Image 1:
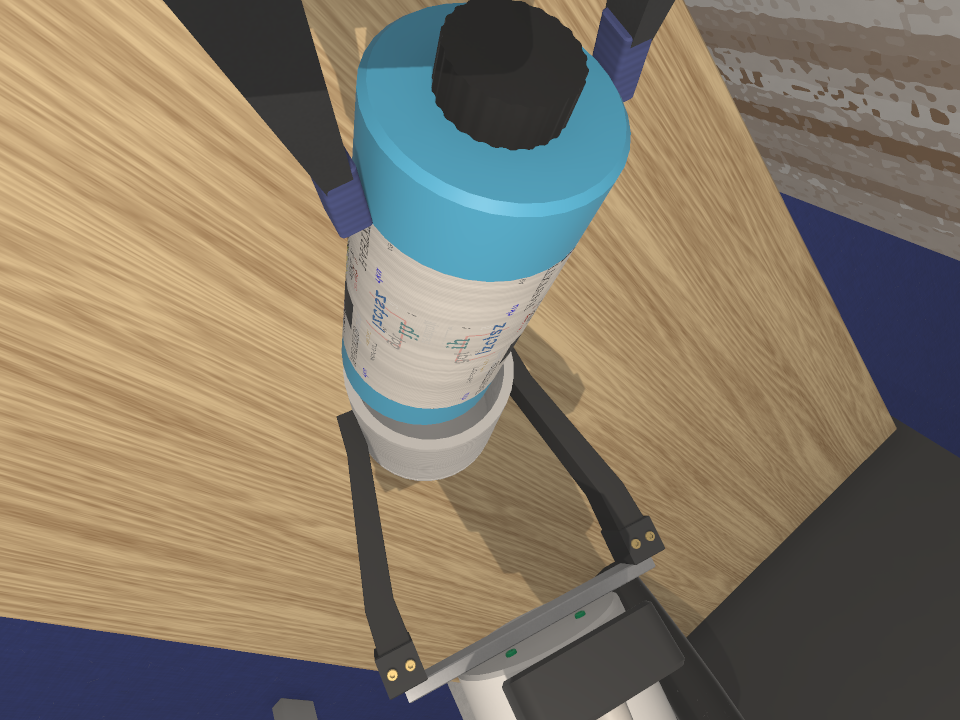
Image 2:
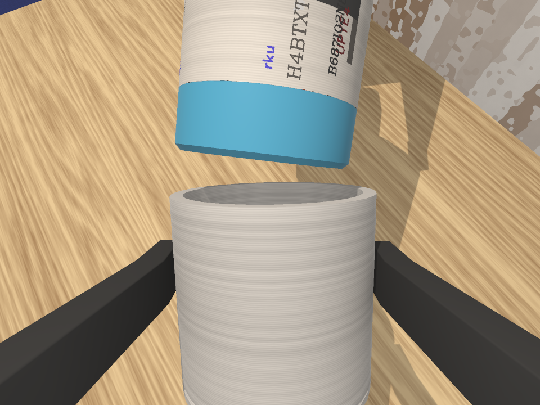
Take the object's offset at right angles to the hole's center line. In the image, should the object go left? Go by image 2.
No
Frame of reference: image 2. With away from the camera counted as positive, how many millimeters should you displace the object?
-3 mm
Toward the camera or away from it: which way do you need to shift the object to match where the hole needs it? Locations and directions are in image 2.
Toward
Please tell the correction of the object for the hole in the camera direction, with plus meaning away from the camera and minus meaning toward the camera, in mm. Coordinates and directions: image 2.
-3 mm
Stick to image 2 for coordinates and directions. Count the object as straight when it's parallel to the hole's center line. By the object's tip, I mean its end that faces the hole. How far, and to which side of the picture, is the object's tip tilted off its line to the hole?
7.7° to the left
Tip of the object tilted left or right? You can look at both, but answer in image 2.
Left
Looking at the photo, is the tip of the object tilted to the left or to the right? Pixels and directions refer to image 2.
To the left.
